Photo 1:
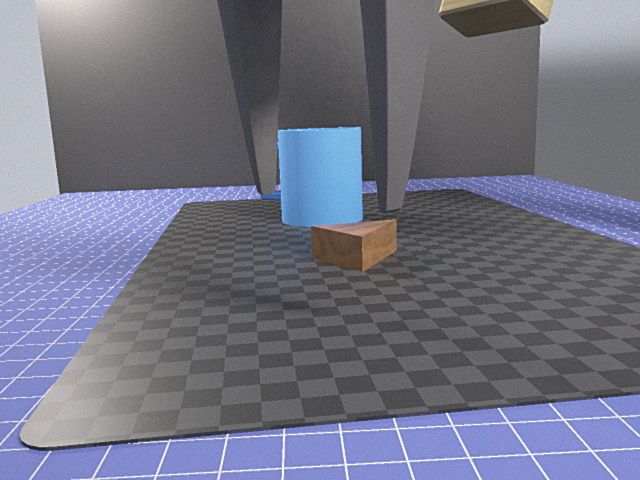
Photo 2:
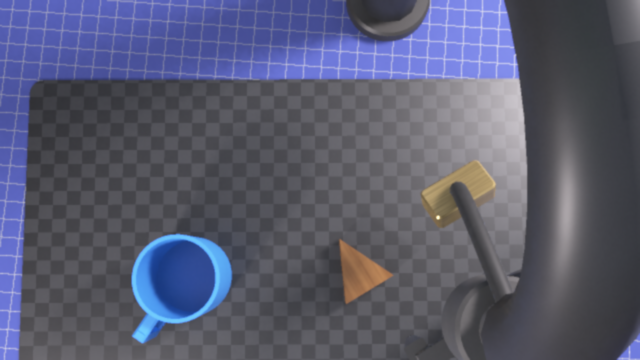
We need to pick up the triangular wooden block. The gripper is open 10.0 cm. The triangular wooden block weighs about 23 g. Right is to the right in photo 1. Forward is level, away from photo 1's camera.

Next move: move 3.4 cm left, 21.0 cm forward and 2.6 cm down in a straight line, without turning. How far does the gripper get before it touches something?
All the way
